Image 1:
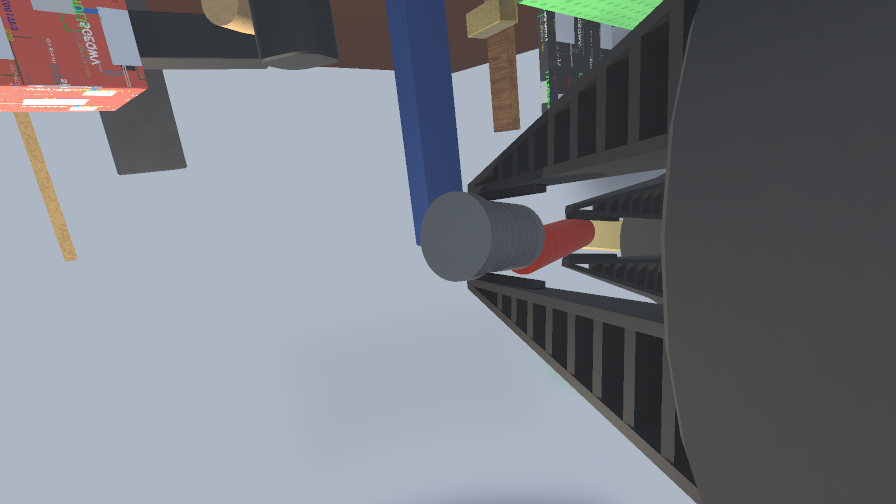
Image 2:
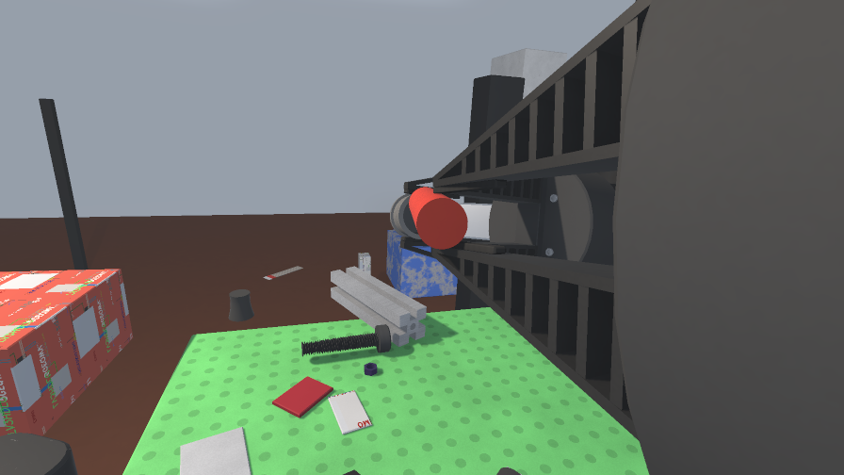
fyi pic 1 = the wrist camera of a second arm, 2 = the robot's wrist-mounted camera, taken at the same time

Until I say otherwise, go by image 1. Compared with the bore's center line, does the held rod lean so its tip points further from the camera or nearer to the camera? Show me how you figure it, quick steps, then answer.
Tip at (521, 253)
50 mm back along its center line: (567, 236)
If it were straight, that would be at (576, 249)
The difference has a component of 8.4 px further from the camera
At about 2.14 px/mm, that's 8.4 / 2.14 = 3.9 mm
Its rear end leans asin(3.9 / 50) = 4° that way, so its tip points nearer to the camera
=> nearer
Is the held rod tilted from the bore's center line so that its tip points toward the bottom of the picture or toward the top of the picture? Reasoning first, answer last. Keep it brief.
Tip at (521, 253)
50 mm back along its center line: (567, 236)
If it were straight, that would be at (576, 249)
The difference has a component of 14.0 px toward the top of the picture
At about 2.22 px/mm, that's 14.0 / 2.22 = 6.3 mm
Its rear end leans asin(6.3 / 50) = 7° that way, so its tip points toward the bottom of the picture
=> down
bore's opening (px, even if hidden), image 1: (514, 236)
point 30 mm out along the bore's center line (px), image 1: (552, 236)
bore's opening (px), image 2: (421, 216)
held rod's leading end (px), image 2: (425, 203)
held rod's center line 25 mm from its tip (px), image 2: (429, 209)
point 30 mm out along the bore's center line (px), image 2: (433, 216)
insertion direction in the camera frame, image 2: [-0.16, -0.06, 0.99]
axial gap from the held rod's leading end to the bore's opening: 3.8 mm
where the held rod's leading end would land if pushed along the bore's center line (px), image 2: (424, 203)
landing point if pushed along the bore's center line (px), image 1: (516, 253)
